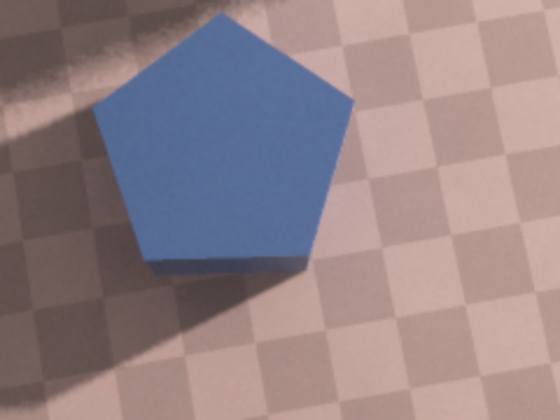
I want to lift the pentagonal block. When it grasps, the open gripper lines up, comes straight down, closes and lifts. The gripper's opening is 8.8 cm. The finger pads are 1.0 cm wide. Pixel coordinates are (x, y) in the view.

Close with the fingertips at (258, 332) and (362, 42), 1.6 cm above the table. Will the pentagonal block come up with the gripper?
Yes.
